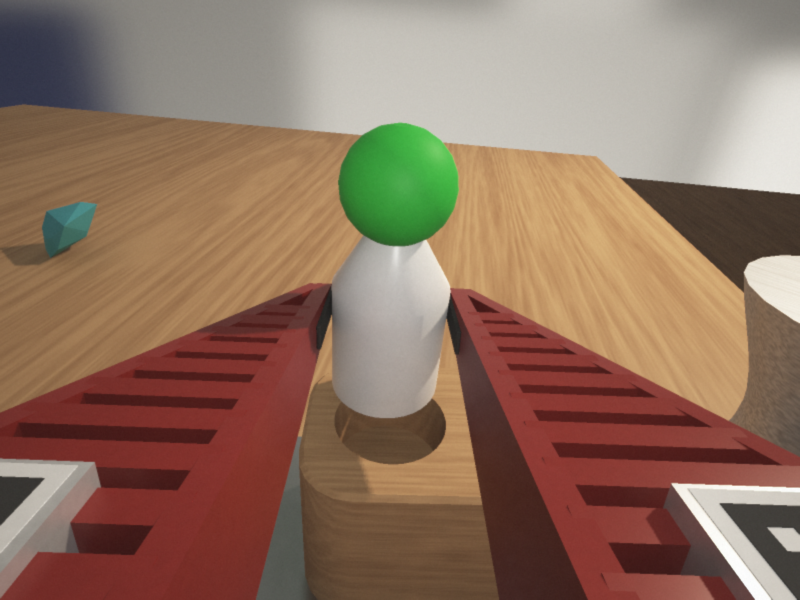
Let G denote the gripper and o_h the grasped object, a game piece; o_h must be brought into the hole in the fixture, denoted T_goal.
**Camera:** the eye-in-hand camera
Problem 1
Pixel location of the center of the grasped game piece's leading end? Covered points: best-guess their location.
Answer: (384, 380)

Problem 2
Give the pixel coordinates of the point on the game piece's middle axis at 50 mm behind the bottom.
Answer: (399, 177)

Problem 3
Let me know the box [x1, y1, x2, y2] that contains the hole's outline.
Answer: [334, 382, 446, 464]

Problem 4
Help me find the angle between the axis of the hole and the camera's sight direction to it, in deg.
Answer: 46°

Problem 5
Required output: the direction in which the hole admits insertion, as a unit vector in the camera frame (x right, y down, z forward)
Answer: [-0.06, 0.87, 0.48]

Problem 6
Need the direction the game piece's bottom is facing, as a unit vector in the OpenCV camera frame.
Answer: [-0.06, 0.85, 0.52]

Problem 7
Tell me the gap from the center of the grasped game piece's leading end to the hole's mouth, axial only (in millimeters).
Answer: 6.4 mm

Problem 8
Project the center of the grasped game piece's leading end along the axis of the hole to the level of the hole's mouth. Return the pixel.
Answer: (382, 400)

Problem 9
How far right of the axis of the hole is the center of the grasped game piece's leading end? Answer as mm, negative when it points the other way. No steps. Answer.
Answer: -2.2

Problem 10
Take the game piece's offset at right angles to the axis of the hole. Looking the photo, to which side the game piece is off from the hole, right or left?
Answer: Left

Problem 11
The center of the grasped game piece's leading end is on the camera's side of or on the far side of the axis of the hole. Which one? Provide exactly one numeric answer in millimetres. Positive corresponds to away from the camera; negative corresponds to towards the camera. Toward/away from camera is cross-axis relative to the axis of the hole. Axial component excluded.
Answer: +6.1

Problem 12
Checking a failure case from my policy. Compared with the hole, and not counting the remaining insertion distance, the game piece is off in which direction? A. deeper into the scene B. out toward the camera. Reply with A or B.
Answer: A

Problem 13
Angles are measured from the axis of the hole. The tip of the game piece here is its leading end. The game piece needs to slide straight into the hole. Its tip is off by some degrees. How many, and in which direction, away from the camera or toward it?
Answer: 3 degrees, away from the camera.

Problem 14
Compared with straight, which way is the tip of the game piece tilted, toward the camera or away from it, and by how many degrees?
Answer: Away from the camera, 3°
